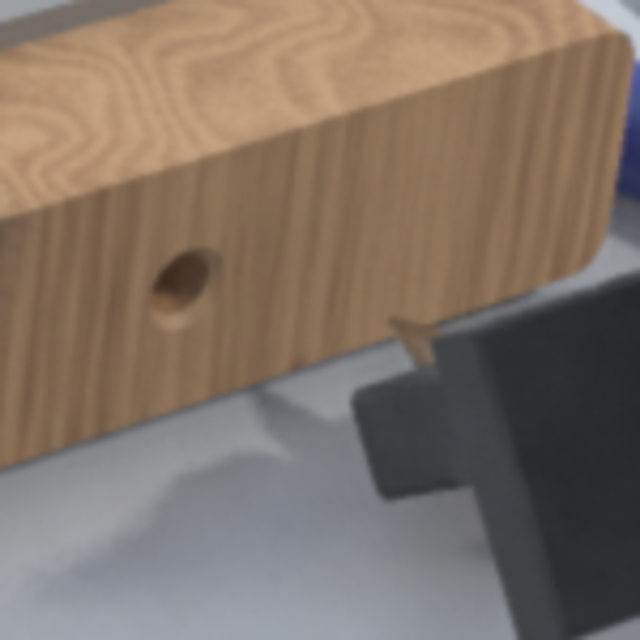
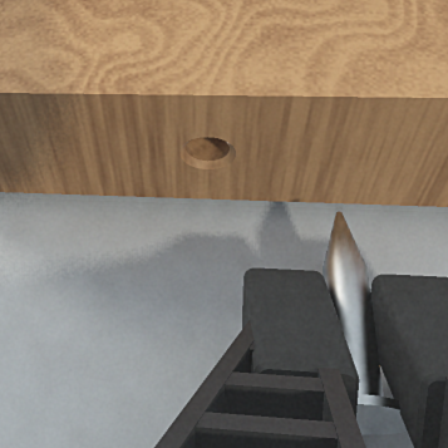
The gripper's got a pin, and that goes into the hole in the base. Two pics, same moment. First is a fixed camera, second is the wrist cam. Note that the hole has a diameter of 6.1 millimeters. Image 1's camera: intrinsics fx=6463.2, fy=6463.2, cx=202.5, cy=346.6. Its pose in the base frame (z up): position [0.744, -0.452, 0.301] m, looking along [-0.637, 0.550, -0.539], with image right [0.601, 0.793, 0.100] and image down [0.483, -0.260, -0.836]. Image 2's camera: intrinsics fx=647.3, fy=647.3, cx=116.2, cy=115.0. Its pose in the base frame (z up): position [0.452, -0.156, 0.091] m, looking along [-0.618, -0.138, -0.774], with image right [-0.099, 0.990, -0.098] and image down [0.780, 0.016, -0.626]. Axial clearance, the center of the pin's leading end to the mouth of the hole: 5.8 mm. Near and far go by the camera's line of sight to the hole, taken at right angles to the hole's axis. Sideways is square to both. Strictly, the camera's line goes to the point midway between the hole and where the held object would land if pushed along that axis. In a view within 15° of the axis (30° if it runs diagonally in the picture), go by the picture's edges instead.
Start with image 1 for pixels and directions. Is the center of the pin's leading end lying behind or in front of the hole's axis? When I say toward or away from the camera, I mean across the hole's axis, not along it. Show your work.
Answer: Image 1: tip at (391, 319), hole at (186, 288)
Image 2: tip at (339, 213), hole at (207, 153)
Let g be the gap along the axis, d the offset away from image 1's camera, and s the offset downward in image 1
s ≈ -8.6 mm
In image 1 it looks 15.2 mm out along the axis: 0.77 g + 0.64 d + 0.01 s = 15.2
In image 2 it looks 18.2 mm across the axis (right is positive): 0.72 d - 0.69 s = 18.2
Solving: g = 5.7 mm, d = 17.0 mm
Final answer: behind
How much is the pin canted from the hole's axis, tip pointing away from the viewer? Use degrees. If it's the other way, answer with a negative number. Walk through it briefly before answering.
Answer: Tip at (391, 319)
10 mm back along its center line: (463, 377)
If it were straight, that would be at (466, 376)
The difference has a component of 1.3 px toward the viewer
At about 7.3 px/mm, that's 1.3 / 7.3 = 0.2 mm
Its back end leans asin(0.2 / 10) = 1° that way, so its tip points away from the viewer
Final answer: 1
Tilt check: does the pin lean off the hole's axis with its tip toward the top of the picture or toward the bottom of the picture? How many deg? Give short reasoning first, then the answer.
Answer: Tip at (391, 319)
10 mm back along its center line: (463, 377)
If it were straight, that would be at (466, 376)
The difference has a component of 1.9 px toward the bottom of the picture
At about 11.96 px/mm, that's 1.9 / 11.96 = 0.2 mm
Its back end leans asin(0.2 / 10) = 1° that way, so its tip points toward the top of the picture
Final answer: up, 1°
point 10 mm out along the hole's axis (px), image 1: (259, 346)
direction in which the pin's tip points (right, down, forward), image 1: [-0.58, -0.49, 0.65]
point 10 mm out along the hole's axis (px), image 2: (206, 215)
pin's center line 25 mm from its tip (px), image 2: (358, 402)
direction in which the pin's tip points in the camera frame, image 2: [0.12, -0.78, 0.61]
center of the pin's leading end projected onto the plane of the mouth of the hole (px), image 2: (334, 178)
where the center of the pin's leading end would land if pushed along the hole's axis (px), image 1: (350, 286)
